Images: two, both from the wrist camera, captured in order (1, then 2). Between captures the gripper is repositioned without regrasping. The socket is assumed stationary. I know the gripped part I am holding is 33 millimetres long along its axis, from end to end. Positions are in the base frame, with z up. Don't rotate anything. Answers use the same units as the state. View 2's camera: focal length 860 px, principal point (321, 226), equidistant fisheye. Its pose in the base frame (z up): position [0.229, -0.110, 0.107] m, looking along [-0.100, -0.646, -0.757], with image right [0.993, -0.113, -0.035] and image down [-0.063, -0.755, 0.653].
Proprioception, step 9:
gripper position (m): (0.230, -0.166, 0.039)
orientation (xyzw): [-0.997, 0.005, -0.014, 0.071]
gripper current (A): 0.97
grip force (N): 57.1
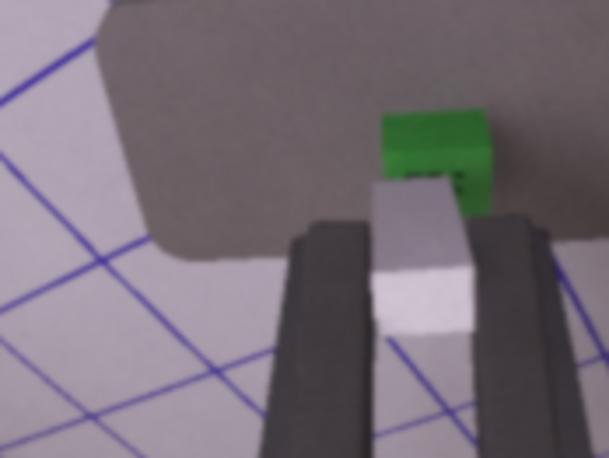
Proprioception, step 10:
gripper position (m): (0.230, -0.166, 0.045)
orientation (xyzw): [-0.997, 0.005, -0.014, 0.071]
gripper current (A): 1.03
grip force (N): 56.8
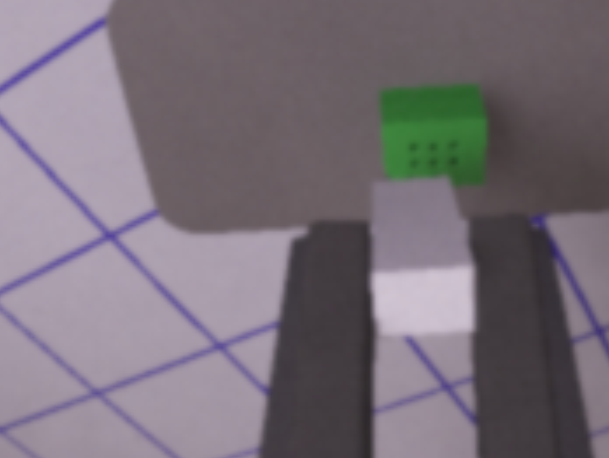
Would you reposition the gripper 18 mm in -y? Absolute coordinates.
(0.230, -0.184, 0.045)
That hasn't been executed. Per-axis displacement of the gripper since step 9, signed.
(0.000, 0.000, 0.006)
